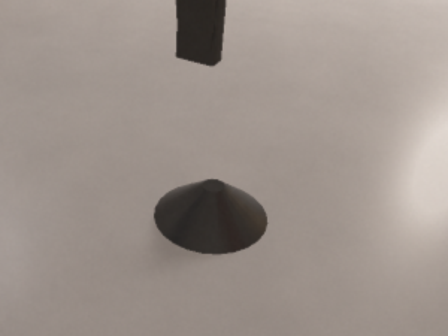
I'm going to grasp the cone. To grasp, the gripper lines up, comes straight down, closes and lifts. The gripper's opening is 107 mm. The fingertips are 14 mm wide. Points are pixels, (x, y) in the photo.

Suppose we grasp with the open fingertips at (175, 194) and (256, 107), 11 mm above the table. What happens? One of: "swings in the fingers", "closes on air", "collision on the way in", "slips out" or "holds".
collision on the way in
